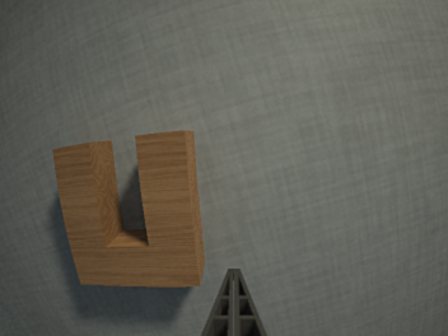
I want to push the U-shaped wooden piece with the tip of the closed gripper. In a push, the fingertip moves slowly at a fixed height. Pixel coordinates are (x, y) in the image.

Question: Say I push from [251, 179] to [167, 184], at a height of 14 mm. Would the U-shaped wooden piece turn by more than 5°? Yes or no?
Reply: Yes

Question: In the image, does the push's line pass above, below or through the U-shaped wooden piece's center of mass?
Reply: Above it

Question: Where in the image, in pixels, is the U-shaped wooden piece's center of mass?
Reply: [131, 217]

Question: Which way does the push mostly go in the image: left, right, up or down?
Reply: left
